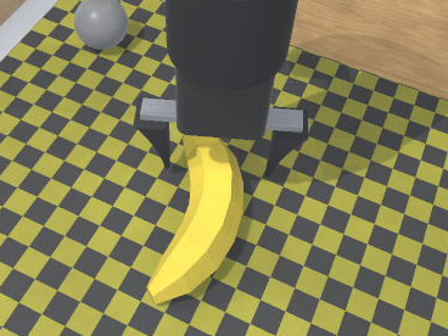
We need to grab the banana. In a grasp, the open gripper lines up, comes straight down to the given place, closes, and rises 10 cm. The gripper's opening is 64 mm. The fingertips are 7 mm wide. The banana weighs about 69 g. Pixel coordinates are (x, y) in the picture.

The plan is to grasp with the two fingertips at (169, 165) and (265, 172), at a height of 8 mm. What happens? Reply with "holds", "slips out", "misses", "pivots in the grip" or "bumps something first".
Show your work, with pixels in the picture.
Way in: clear.
The fingers overlap it by 21 mm from their tips.
Width at the pads: 34 mm
Once gripped, the pads press on it about 10° from head-on.
Weight: about 69 g
Center of mass: (205, 206), 32 mm horizontally from the middle of where it's gripped
The pads can hold that.
Answer: holds
